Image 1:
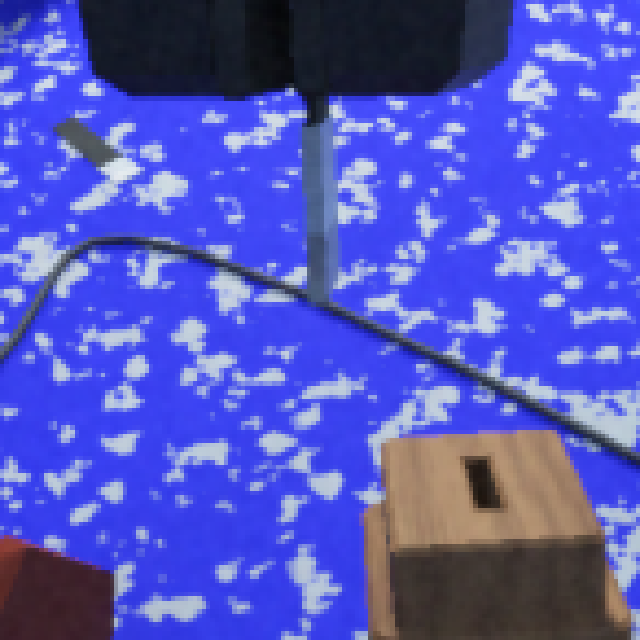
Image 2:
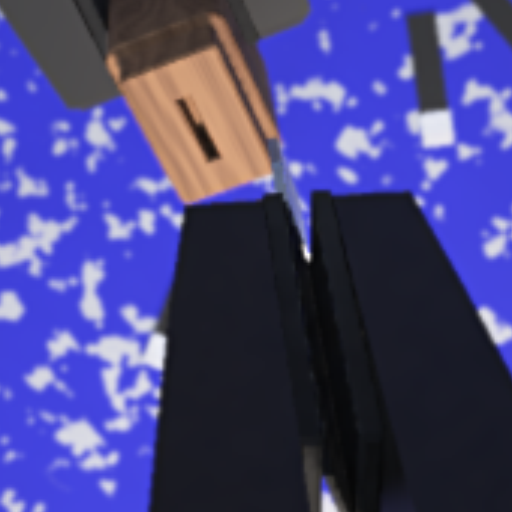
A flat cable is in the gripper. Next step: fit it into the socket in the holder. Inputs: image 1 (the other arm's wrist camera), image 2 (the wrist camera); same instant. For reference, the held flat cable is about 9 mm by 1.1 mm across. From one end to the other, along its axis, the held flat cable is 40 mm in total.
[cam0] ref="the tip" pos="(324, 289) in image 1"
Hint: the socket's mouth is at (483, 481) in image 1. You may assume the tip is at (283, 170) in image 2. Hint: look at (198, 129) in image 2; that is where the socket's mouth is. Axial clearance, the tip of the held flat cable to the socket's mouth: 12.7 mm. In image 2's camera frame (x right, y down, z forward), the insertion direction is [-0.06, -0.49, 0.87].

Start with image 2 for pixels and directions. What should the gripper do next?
Roll the flat cable 4.6 deg counterclockwise, as seen from its back end. Move the flat cable 8.8 mm left and 2.2 mm away from the camera. Then guide it straight in.
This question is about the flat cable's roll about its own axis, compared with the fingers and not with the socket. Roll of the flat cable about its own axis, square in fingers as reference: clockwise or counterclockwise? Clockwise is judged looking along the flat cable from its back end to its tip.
Counterclockwise
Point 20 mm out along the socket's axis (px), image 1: (472, 158)
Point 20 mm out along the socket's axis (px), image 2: (208, 242)
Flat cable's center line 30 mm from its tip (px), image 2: (323, 402)
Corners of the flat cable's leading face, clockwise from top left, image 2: (266, 139), (277, 136), (299, 199), (289, 202)
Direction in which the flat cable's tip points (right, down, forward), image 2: [-0.05, -0.52, 0.85]
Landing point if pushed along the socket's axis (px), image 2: (270, 103)
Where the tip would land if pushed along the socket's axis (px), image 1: (337, 489)
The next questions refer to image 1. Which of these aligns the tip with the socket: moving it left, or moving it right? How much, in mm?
Right, 9.0 mm
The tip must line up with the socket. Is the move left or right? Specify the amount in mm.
Right, 9.0 mm
